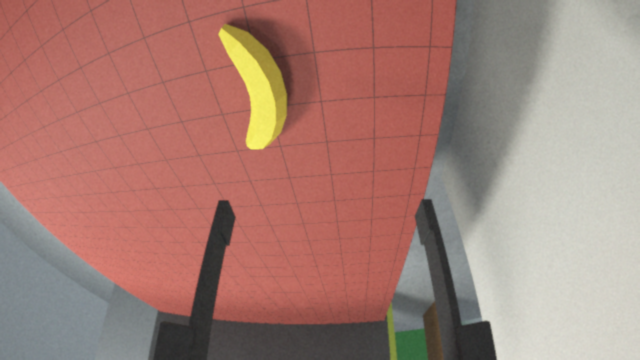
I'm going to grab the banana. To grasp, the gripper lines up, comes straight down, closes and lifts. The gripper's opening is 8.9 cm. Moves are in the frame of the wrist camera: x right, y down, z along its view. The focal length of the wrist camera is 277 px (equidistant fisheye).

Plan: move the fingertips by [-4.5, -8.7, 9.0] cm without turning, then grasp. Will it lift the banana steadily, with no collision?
Yes.
